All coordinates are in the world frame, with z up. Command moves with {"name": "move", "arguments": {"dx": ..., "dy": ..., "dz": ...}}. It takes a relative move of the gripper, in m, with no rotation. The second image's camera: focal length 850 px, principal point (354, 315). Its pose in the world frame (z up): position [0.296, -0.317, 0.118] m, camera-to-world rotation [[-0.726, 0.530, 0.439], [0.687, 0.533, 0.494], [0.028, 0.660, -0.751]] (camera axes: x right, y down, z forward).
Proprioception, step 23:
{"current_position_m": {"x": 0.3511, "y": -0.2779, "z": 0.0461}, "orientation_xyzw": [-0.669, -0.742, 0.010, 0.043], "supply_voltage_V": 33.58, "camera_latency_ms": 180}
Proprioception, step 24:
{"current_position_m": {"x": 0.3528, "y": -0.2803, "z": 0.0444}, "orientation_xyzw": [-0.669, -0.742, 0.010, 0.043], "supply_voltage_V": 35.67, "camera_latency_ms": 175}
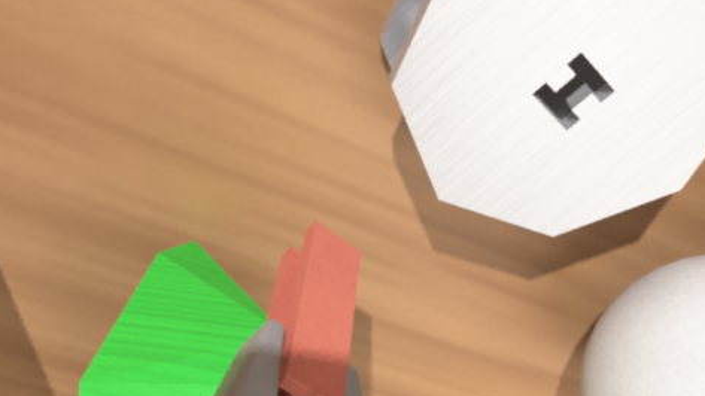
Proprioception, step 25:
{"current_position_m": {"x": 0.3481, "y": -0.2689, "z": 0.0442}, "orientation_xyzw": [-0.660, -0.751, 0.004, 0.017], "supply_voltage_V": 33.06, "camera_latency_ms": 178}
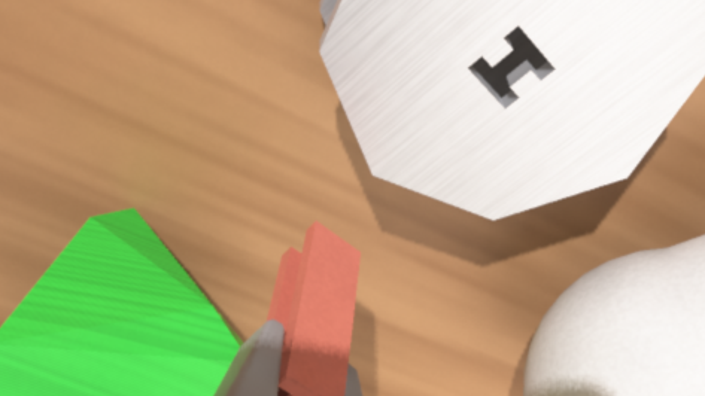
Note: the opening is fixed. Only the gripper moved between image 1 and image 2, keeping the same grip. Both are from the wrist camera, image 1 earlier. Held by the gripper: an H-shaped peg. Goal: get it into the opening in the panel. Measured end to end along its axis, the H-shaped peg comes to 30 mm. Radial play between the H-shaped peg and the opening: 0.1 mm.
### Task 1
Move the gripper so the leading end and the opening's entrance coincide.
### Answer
{"name": "move", "arguments": {"dx": -0.0338, "dy": 0.0004, "dz": -0.0077}}

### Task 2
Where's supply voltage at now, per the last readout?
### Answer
33.06 V

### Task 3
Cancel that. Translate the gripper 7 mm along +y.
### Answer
{"name": "move", "arguments": {"dx": 0.0000, "dy": 0.0070, "dz": 0.0000}}
